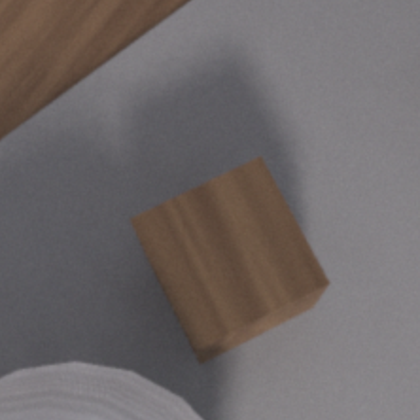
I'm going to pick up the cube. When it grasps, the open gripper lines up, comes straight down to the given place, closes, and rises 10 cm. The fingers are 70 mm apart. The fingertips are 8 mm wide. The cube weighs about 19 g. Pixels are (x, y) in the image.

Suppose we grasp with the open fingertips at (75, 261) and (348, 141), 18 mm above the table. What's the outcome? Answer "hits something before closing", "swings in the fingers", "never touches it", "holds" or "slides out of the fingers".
holds
